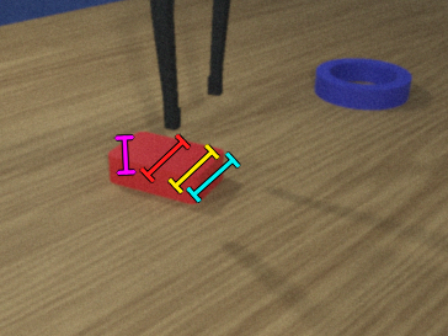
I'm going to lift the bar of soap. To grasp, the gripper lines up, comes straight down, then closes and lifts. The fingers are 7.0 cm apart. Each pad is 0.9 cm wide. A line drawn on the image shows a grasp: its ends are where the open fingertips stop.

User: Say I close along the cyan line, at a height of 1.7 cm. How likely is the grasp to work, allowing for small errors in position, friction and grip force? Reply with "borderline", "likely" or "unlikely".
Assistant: unlikely
